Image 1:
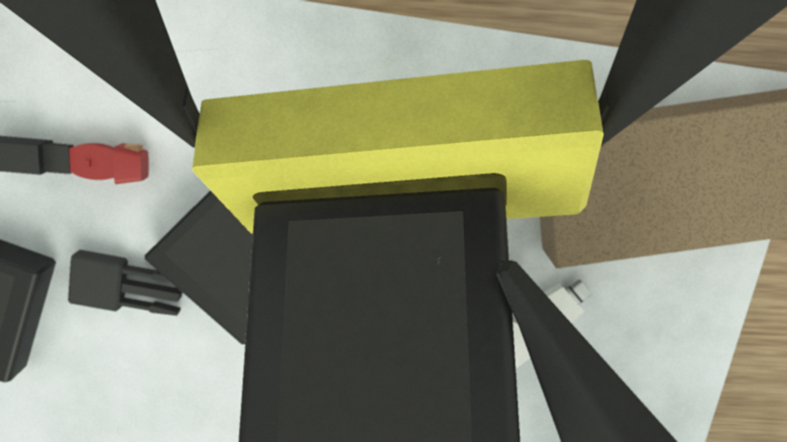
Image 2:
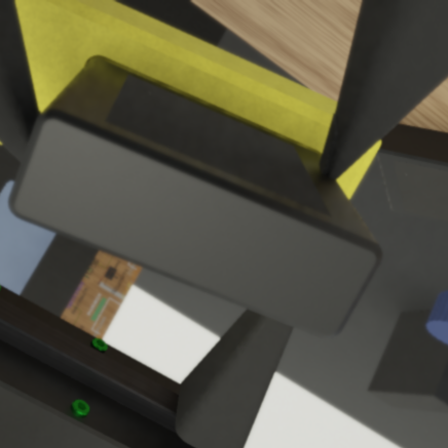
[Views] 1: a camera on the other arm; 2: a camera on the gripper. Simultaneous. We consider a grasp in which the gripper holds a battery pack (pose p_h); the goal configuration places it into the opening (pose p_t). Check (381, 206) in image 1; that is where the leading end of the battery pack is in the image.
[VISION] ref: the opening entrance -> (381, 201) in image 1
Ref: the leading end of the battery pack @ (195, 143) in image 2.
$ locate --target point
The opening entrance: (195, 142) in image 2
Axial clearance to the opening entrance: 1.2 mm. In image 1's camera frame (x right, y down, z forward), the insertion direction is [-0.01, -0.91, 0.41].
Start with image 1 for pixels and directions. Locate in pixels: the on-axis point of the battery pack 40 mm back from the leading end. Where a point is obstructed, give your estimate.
(381, 401)

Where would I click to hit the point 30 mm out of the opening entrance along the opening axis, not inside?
(381, 339)

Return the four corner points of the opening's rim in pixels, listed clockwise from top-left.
(248, 192), (506, 171), (507, 209), (276, 226)

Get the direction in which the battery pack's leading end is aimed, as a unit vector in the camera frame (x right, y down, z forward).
[0.00, -0.95, 0.32]

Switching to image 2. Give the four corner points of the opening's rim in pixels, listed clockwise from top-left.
(89, 49), (329, 155), (291, 226), (60, 129)

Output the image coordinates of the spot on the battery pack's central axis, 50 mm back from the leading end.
(197, 223)

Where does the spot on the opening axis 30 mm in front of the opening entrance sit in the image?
(187, 196)

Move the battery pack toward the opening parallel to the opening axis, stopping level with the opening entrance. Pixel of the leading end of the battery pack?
(195, 141)

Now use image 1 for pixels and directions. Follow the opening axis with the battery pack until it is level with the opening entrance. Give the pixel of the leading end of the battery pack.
(381, 201)

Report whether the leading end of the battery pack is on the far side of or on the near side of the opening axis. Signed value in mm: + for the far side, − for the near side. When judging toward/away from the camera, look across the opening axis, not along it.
+0.2

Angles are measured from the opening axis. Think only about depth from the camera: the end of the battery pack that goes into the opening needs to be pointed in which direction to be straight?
Away from the camera

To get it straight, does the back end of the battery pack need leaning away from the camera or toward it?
Toward the camera

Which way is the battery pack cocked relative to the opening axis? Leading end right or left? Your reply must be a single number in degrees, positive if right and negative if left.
0.0

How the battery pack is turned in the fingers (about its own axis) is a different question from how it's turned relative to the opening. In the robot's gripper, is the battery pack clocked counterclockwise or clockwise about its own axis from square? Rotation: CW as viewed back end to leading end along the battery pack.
clockwise

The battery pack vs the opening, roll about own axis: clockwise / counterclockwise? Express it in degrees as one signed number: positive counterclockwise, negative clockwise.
0.0

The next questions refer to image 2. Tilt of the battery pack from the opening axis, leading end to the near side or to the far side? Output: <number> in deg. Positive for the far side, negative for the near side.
+4.9

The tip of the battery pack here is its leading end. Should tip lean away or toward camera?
toward
